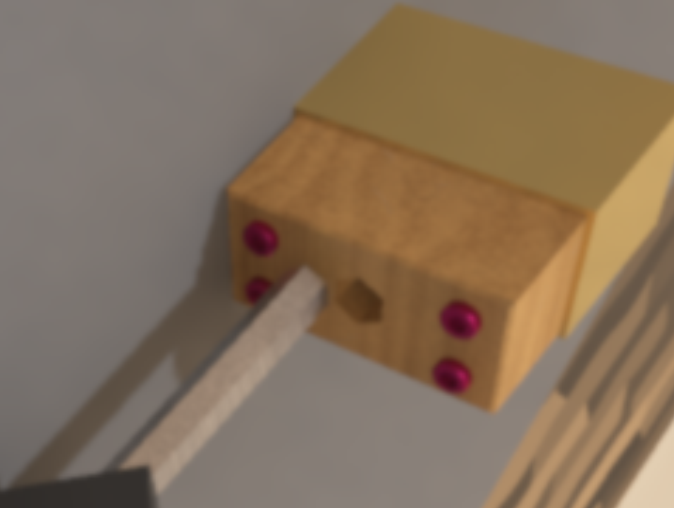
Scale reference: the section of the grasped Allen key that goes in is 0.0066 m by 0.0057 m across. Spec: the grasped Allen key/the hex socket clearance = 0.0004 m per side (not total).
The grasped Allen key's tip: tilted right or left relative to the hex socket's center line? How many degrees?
0.0°

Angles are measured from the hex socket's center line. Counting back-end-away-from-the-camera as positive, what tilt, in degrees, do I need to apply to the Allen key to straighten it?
-2.3 degrees
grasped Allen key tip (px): [310, 284]
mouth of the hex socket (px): [358, 301]
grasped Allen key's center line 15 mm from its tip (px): [235, 366]
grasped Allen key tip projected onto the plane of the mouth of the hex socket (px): [318, 275]
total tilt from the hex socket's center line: 2.3°
